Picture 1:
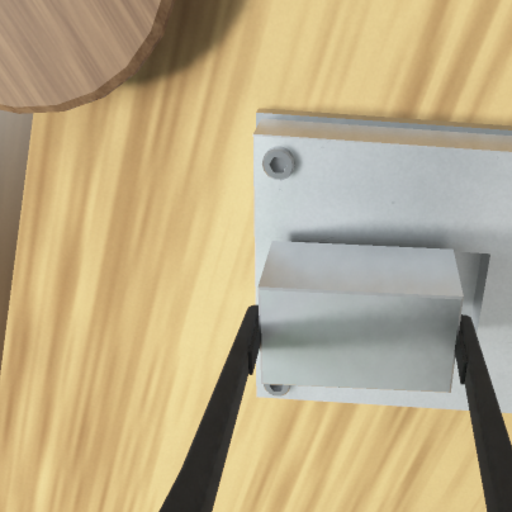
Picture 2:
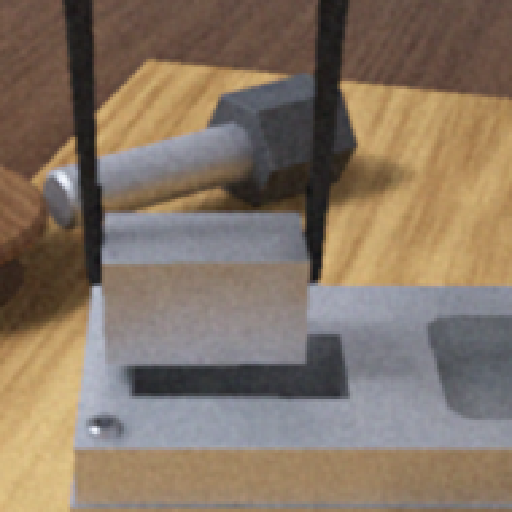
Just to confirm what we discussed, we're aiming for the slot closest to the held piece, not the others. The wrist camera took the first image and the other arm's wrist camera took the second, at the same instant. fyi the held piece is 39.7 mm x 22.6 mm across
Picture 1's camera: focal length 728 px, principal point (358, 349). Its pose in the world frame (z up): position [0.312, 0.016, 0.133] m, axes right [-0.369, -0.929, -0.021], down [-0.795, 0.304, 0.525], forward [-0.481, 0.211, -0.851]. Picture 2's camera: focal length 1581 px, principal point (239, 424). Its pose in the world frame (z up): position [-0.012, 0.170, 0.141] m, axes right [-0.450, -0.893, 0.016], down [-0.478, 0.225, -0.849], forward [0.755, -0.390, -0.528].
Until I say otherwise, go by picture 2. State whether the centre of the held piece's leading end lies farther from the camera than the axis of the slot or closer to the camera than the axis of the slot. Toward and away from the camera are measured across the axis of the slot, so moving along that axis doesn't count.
Farther

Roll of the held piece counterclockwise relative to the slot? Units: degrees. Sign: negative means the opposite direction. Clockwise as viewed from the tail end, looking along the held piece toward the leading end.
1

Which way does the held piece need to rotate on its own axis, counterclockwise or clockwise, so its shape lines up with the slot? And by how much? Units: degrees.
1 deg clockwise

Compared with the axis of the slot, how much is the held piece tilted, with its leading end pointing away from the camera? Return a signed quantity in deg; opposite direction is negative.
0

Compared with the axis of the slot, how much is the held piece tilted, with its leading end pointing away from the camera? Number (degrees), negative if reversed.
0
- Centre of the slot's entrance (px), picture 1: (389, 299)
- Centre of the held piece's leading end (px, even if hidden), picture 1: (360, 290)
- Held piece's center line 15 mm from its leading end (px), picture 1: (359, 322)
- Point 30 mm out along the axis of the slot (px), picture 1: (392, 369)
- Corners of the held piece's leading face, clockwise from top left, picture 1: (274, 242), (450, 250), (440, 335), (276, 327)
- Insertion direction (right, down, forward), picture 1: [0.02, -0.52, 0.85]
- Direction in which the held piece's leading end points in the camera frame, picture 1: [0.02, -0.52, 0.85]
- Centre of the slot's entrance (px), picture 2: (238, 364)
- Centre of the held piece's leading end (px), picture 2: (204, 339)
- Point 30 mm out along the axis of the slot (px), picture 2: (241, 230)
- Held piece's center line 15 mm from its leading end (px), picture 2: (204, 273)
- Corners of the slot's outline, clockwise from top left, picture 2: (134, 333), (339, 334), (350, 398), (129, 397)
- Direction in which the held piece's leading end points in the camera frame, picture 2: [-0.02, 0.85, 0.53]
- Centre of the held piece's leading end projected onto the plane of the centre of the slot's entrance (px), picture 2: (204, 355)
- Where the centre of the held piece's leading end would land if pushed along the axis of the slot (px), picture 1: (360, 282)
